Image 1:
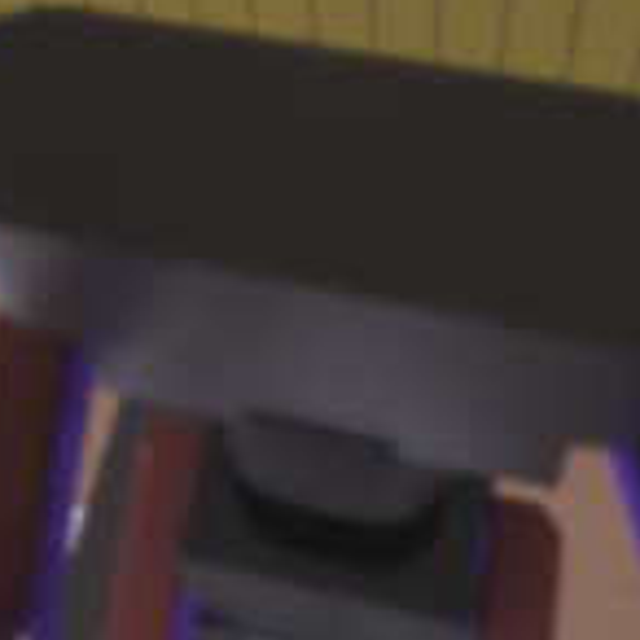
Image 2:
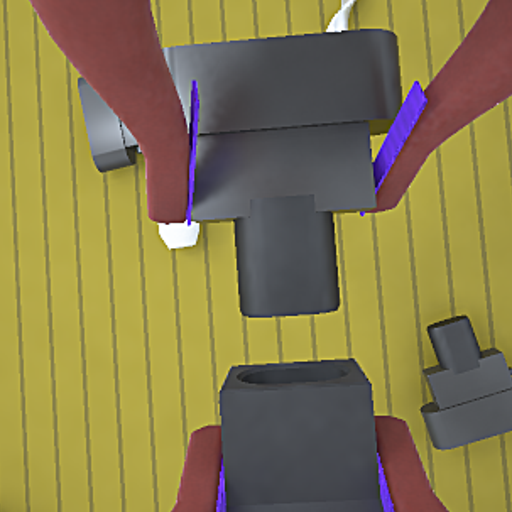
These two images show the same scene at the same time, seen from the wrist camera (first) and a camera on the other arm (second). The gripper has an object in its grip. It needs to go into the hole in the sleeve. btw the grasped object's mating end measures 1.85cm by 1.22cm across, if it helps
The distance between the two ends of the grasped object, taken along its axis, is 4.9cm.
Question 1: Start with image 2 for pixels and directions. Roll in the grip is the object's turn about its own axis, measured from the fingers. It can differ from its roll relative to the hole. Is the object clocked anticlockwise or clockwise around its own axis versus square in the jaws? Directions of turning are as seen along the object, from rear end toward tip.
Clockwise
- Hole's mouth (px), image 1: (339, 473)
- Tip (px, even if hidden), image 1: (339, 433)
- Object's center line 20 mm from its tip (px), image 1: (331, 345)
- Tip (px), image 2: (290, 311)
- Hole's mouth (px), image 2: (293, 372)
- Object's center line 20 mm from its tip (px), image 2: (282, 203)
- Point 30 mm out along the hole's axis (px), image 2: (281, 209)
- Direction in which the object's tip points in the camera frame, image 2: [0.07, 1.00, -0.04]
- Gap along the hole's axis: 11 mm
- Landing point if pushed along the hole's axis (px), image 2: (294, 372)
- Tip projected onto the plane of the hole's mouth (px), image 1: (342, 473)
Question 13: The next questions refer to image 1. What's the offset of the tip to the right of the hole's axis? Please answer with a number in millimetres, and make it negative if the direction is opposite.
0
